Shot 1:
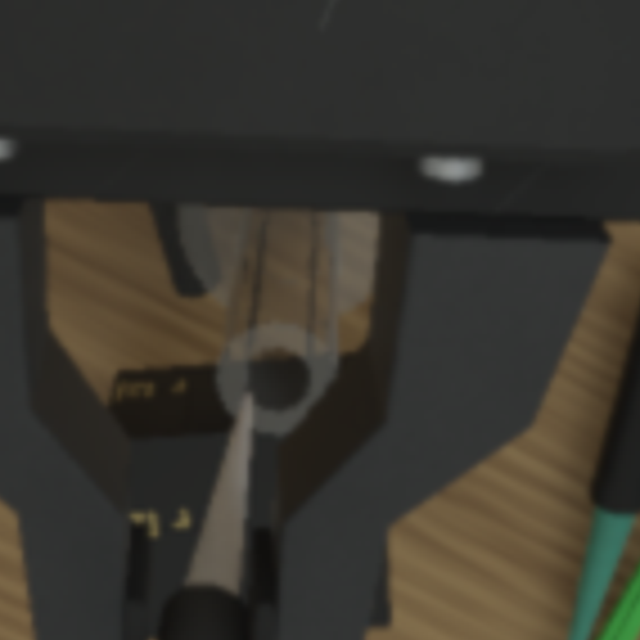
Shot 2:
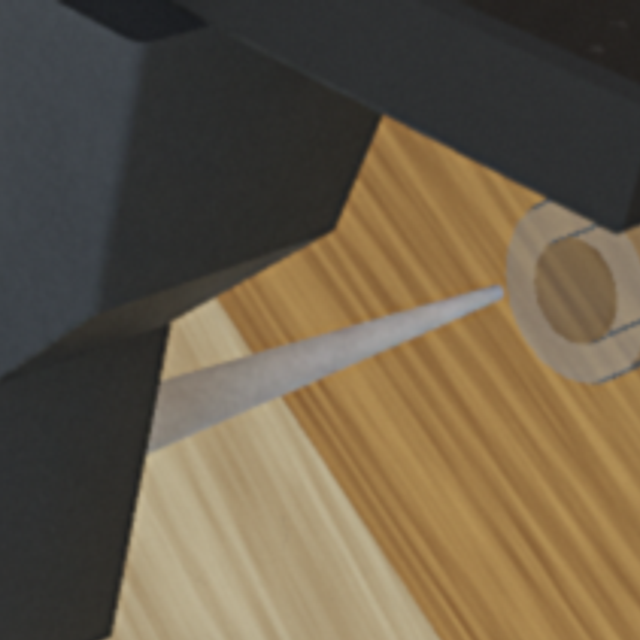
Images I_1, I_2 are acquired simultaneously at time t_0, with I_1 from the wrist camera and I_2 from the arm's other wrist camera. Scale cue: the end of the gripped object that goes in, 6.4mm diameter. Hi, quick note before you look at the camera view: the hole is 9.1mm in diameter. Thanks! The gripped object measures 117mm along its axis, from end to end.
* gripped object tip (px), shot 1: [248, 398]
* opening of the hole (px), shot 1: [276, 380]
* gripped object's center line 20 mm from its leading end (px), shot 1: [232, 480]
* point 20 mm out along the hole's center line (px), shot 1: [270, 459]
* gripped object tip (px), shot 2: [498, 291]
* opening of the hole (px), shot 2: [575, 291]
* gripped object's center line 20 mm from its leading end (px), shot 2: [303, 362]
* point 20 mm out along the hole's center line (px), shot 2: [390, 365]
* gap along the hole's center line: 5 mm
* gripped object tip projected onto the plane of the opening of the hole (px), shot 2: [544, 273]
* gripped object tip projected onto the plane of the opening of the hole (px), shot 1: [250, 378]

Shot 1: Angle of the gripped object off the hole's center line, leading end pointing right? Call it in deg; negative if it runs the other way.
2

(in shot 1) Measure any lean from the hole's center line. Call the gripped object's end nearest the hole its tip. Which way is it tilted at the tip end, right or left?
right

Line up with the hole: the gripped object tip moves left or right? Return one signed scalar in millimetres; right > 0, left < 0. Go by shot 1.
3

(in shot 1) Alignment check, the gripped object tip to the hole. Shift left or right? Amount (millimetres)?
3 mm right
